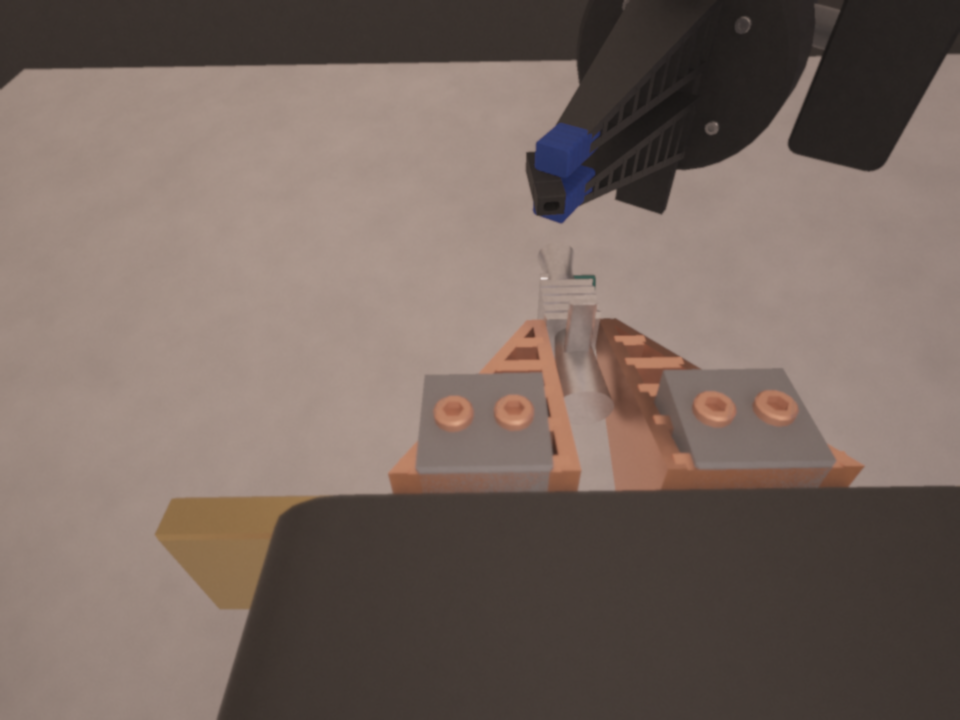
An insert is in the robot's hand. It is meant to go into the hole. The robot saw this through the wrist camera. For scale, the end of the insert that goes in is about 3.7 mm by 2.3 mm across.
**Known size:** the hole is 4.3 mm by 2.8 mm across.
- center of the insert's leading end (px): [553, 244]
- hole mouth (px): [551, 206]
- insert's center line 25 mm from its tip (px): [565, 308]
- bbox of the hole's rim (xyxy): [543, 201, 559, 211]
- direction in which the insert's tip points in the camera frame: [0.00, -0.69, 0.72]
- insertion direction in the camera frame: [-0.08, -0.76, 0.65]
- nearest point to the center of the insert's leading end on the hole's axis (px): [562, 243]
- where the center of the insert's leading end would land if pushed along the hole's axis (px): [543, 207]
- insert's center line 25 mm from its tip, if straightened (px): [572, 316]
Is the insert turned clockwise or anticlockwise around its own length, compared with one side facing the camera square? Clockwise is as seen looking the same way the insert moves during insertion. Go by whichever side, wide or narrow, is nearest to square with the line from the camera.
clockwise
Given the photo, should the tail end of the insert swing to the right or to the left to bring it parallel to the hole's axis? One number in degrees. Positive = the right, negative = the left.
+2
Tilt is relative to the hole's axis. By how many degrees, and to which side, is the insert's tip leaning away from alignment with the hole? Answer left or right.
2 degrees, right
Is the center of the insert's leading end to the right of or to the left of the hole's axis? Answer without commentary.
left
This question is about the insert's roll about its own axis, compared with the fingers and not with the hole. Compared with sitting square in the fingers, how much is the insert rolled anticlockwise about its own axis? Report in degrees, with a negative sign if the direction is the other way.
0
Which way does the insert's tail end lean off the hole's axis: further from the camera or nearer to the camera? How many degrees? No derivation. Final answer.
7° nearer
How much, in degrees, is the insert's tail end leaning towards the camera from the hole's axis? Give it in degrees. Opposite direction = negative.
+7
